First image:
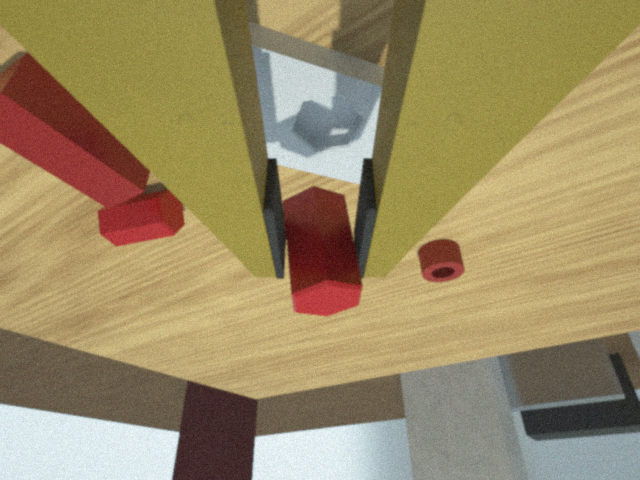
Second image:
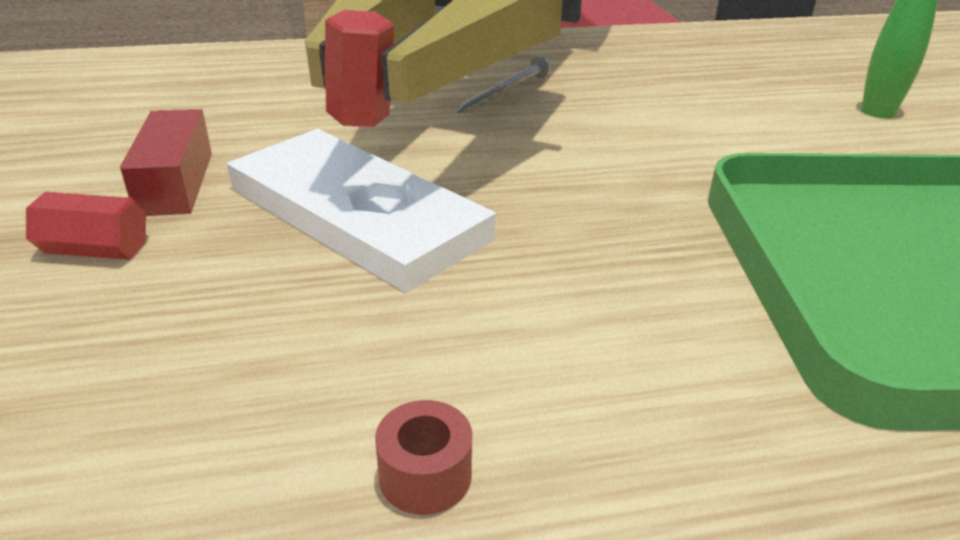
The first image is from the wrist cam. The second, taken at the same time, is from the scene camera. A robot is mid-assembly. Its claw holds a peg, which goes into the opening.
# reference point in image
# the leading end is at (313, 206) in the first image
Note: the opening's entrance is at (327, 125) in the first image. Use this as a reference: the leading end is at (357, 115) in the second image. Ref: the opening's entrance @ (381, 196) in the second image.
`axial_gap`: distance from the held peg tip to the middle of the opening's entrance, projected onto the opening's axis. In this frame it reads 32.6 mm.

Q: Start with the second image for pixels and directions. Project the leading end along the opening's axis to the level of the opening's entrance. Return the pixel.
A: (364, 198)
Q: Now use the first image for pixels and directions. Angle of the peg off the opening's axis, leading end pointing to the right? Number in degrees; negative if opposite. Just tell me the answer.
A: -6
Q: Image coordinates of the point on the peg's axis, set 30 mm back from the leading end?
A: (325, 292)
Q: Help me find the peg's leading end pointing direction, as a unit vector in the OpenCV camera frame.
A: [-0.12, -0.83, 0.55]
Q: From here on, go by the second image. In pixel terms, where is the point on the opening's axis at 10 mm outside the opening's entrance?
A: (380, 172)
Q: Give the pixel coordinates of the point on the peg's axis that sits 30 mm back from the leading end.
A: (359, 28)
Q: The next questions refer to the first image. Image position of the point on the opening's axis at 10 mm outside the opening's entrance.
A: (328, 145)
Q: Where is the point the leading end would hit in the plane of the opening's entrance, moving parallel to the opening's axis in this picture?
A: (313, 134)
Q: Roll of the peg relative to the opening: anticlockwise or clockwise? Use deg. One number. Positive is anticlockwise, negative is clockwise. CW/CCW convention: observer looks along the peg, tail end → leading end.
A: 20
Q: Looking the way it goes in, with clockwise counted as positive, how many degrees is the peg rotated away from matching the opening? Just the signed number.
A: -20
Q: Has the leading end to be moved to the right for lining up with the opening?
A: yes
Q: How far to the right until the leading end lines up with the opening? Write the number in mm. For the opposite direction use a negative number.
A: 5.0
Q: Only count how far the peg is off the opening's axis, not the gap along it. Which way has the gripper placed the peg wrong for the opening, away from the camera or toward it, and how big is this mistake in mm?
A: Away from the camera, 3.9 mm.
